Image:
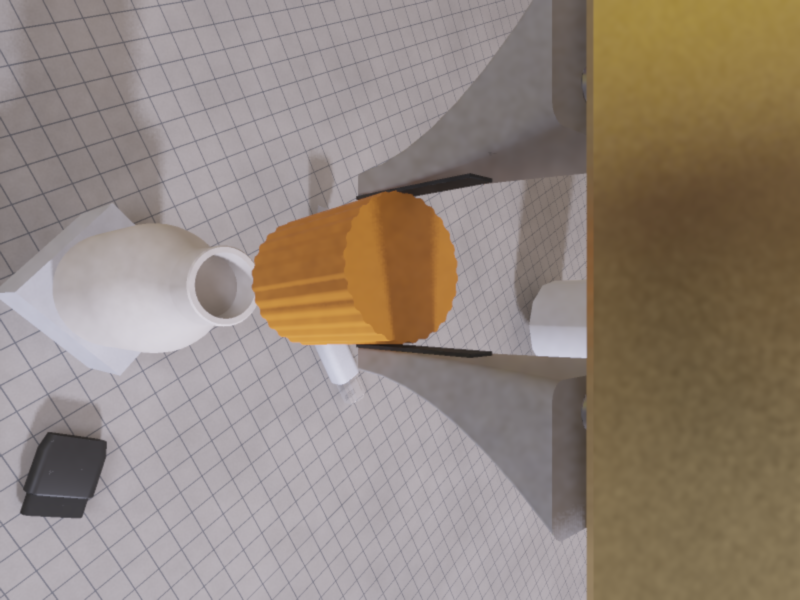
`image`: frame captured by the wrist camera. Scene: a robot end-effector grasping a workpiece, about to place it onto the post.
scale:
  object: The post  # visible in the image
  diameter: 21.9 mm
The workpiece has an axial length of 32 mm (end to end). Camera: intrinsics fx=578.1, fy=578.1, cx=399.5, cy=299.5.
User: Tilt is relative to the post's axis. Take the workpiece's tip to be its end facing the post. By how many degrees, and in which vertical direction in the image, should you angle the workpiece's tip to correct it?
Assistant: 4° up

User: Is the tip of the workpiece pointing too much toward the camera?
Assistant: No

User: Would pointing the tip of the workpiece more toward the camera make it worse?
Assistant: No

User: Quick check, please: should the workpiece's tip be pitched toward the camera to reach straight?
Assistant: Yes

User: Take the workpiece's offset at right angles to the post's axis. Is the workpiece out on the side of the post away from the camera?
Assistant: No

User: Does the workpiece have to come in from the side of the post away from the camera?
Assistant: No

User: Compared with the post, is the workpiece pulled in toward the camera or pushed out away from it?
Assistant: Pulled in
